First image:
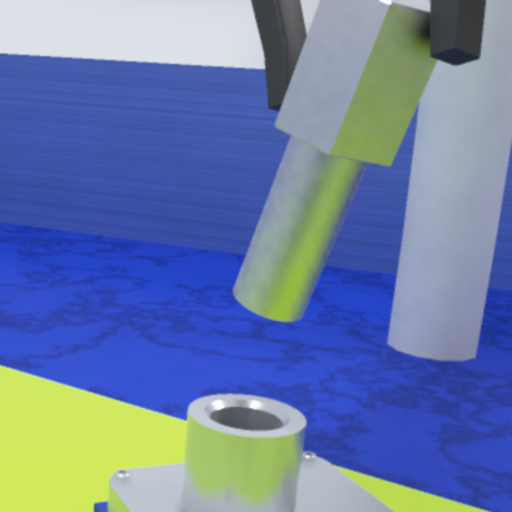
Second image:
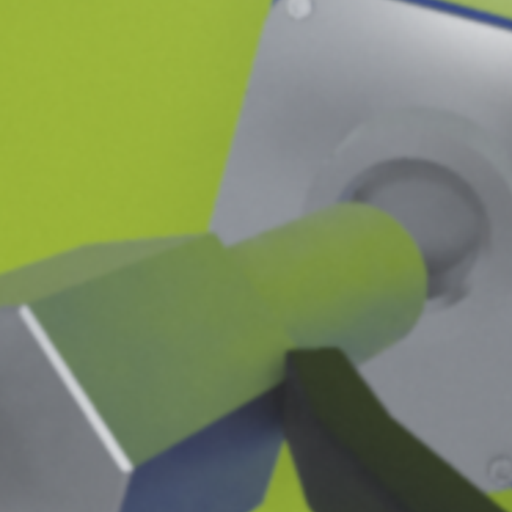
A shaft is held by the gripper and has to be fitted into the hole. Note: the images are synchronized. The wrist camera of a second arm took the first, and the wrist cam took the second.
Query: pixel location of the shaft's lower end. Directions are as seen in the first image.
(268, 301)
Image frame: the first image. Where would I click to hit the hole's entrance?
(246, 414)
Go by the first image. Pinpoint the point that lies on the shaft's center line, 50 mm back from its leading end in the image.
(335, 134)
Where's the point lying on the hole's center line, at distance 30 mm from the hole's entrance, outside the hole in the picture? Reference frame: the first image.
(257, 317)
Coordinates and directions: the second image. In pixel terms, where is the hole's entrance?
(409, 236)
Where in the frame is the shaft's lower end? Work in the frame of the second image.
(355, 276)
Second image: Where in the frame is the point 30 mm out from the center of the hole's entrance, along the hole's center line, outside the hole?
(394, 277)
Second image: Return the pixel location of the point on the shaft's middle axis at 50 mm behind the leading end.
(169, 371)
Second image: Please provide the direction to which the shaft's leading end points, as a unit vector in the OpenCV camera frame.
[0.56, -0.07, 0.82]
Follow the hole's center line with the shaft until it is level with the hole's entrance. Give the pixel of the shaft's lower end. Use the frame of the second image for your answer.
(378, 227)
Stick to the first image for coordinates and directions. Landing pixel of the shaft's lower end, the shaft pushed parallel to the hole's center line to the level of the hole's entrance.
(255, 420)
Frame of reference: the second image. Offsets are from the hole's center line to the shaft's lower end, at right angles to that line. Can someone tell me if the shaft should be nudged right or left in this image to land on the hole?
It should be nudged right.
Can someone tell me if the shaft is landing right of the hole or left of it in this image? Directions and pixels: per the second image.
It's landing left of it.
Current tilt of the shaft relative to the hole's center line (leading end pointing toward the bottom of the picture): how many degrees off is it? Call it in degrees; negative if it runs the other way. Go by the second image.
-1
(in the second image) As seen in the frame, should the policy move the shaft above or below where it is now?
Below
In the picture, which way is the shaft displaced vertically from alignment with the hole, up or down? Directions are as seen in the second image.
Up
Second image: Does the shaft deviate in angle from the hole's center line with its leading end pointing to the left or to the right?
Right
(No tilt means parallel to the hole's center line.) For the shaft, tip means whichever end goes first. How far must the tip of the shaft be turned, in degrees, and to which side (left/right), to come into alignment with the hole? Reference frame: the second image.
18 degrees, left
